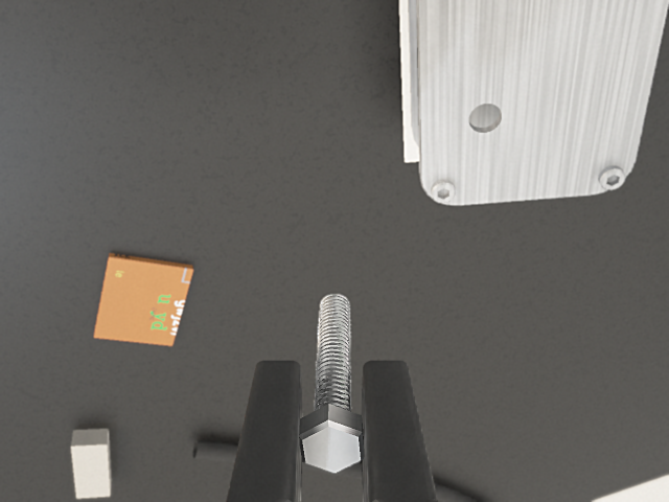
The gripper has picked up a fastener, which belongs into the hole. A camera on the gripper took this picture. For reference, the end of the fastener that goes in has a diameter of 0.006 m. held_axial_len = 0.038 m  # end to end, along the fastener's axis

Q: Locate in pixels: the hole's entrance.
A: (485, 118)
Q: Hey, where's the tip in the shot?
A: (334, 305)
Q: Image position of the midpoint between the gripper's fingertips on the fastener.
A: (331, 399)
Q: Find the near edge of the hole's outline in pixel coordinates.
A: (484, 103)
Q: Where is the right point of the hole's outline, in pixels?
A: (501, 115)
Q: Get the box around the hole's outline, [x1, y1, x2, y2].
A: [468, 103, 501, 132]
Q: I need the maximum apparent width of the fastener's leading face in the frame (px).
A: 30 px
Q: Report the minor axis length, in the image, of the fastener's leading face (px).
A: 25 px
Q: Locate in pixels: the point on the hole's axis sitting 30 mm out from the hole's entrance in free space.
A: (511, 191)
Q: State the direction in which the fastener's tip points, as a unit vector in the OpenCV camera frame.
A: [0.02, -0.51, 0.86]
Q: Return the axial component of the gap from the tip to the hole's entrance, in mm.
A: 46.2 mm
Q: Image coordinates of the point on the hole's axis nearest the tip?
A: (529, 242)
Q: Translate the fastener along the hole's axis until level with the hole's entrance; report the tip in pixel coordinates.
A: (334, 175)
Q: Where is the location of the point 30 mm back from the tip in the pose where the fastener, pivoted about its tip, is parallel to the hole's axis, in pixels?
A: (335, 434)
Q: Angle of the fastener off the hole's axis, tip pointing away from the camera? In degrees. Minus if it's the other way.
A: +9
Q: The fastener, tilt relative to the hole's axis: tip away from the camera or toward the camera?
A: Away
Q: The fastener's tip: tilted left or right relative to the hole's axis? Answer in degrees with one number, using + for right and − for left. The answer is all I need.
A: -1
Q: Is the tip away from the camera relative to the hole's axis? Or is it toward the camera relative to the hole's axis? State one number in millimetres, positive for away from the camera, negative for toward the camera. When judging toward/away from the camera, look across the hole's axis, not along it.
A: +7.9
